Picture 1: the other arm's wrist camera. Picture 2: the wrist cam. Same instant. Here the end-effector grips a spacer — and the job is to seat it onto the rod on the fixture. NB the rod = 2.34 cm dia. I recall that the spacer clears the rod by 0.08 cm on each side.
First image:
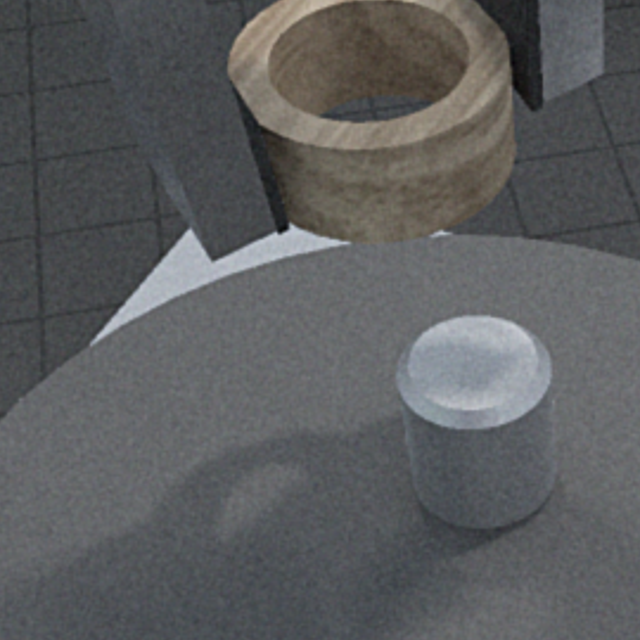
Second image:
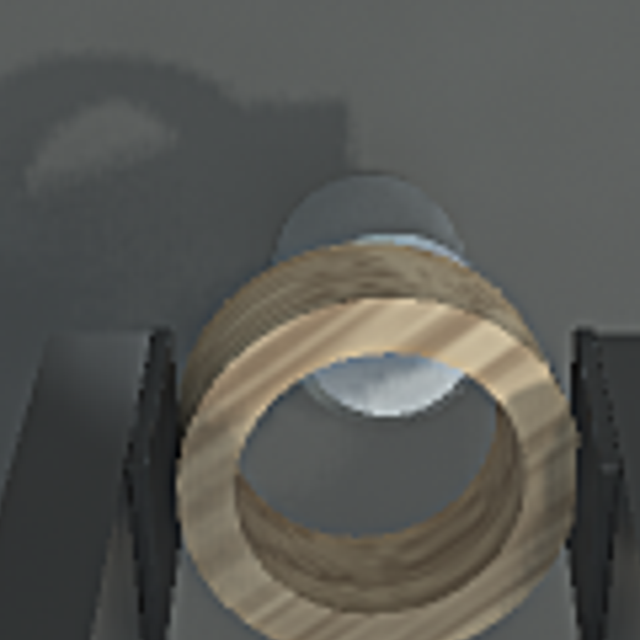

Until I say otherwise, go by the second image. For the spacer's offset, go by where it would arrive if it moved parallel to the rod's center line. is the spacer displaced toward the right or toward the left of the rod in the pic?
toward the left

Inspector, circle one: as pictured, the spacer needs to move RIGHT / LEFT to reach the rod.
Right

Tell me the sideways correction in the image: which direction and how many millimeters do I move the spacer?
Right, 4.9 mm

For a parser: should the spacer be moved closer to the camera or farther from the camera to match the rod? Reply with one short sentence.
It should be moved farther from the camera.

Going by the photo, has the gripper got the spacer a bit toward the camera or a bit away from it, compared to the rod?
A bit toward the camera, 8.0 mm.

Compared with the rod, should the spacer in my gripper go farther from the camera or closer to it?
It should go farther from the camera.
